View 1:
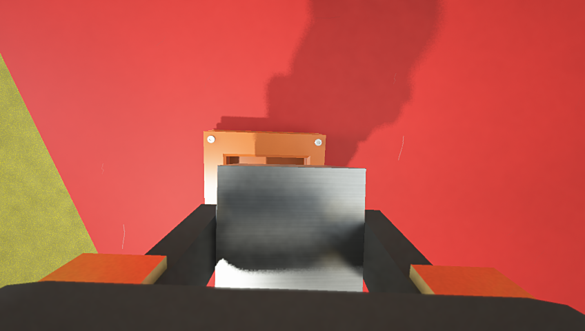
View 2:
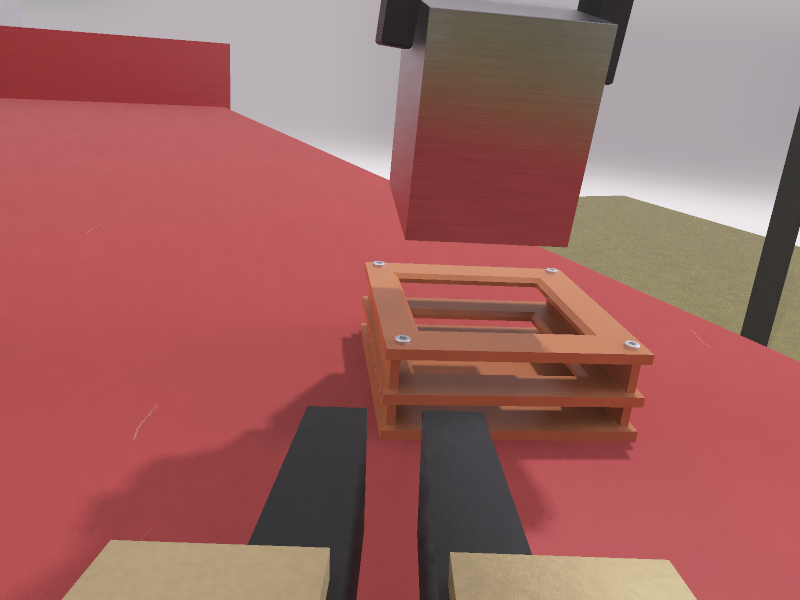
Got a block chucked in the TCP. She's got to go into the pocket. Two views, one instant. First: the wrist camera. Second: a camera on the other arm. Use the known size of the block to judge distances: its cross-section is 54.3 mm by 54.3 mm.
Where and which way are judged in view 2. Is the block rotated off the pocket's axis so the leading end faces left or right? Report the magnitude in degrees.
left, 2°
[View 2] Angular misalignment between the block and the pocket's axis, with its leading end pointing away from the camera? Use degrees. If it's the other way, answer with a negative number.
8
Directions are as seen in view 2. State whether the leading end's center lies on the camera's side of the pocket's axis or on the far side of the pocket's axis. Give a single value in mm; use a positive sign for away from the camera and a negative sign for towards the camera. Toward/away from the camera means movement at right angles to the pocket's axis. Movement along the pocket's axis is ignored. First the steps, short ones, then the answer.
View 2: leading end at x=471, y=213, pocket at x=485, y=300
View 1: leading end at x=282, y=207, pocket at x=266, y=196
Let g be the gap along the axis, d the offset away from view 2's camera, and s the offset to the right in view 2
s ≈ -9.1 mm
In view 2 it looks 30.6 mm out along the axis: 0.95 g + 0.32 d + 0.01 s = 30.6
In view 1 it looks 6.6 mm out along the axis: 0.28 g + 0.93 d - 0.23 s = 6.6
Solving: g = 34.1 mm, d = -5.4 mm
So: -5.4
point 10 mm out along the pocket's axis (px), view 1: x=266, y=200
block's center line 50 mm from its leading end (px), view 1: x=288, y=227
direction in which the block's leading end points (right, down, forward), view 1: [-0.09, -0.02, 1.00]
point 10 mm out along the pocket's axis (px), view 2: x=488, y=275
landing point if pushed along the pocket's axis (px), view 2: x=461, y=302
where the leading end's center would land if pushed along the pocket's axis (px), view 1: x=280, y=192
